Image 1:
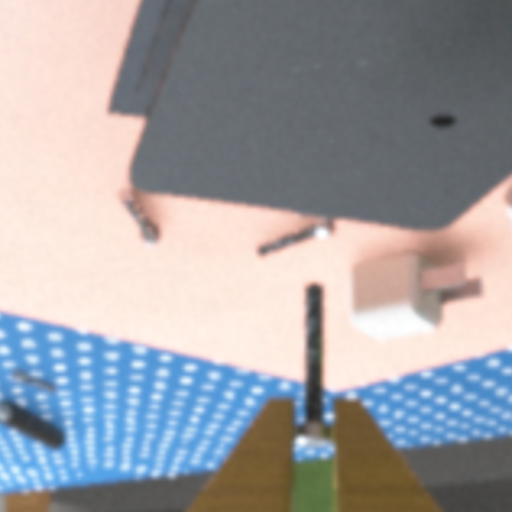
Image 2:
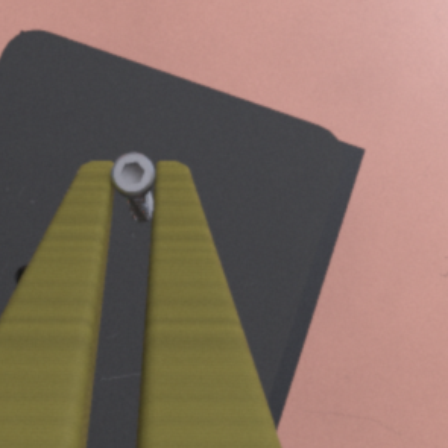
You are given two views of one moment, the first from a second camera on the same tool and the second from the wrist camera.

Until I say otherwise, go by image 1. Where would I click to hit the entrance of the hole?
(443, 121)
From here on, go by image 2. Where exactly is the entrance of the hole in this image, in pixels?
(27, 277)
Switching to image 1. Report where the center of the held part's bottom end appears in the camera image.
(314, 285)
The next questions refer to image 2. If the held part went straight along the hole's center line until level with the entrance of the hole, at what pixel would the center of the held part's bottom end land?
(150, 241)
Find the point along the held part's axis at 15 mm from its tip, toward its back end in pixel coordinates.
(137, 192)
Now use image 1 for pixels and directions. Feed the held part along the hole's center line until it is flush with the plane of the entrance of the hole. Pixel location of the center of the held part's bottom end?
(314, 138)
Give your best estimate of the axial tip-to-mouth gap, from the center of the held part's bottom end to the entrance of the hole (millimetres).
30.0
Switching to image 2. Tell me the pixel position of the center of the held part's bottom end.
(142, 211)
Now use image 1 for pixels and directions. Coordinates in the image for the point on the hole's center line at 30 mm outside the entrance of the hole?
(451, 272)
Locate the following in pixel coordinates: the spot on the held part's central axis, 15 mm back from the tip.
(314, 367)
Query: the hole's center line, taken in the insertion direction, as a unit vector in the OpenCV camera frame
[0.00, -0.98, 0.22]
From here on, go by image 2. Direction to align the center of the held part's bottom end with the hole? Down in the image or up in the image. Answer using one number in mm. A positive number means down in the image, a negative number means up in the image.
7.0
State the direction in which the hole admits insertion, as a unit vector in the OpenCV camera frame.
[-0.01, 0.36, 0.93]
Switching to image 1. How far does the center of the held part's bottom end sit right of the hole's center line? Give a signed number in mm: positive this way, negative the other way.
-24.0
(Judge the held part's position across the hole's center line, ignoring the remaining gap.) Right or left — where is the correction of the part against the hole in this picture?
Right
